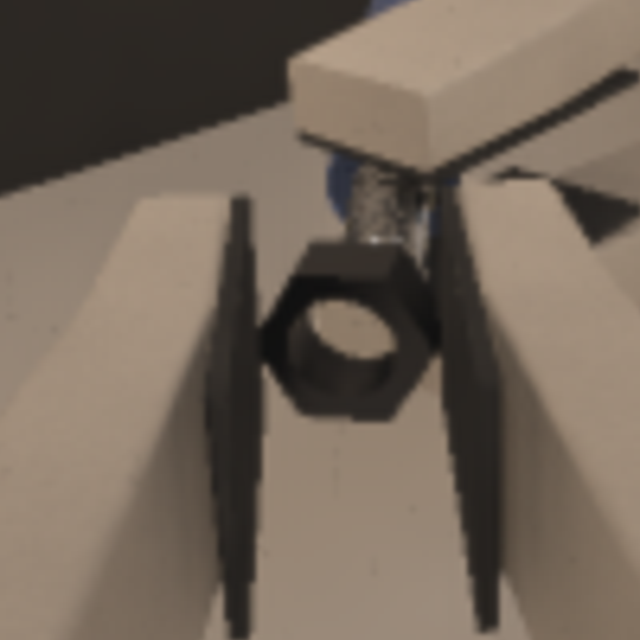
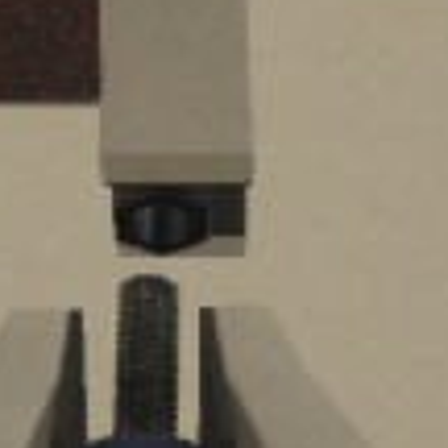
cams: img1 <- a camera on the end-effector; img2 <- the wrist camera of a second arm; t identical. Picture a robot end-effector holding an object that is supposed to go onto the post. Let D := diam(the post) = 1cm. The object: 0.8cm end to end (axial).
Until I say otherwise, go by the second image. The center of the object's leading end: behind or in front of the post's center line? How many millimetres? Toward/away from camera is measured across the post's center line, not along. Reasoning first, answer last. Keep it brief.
The second image: leading end at (161, 226), post at (149, 286)
The first image: leading end at (359, 311), post at (380, 276)
Let g be the gap along the axis, d the offset away from the second image's camera, and s the offset to the right in the second image
s ≈ 1.7 mm
In the second image it looks 10.0 mm out along the axis: 0.9 g - 0.44 d = 10.0
In the first image it looks -1.6 mm across the axis (right is positive): -0.98 d - 0.22 s = -1.6
Solving: g = 11.7 mm, d = 1.3 mm
Answer: 1.3 mm behind
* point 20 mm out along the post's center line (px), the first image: (367, 363)
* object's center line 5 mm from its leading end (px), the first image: (349, 333)
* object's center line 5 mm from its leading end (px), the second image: (161, 202)
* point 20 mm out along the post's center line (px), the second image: (152, 180)
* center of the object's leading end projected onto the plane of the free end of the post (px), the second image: (159, 289)
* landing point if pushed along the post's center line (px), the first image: (368, 263)
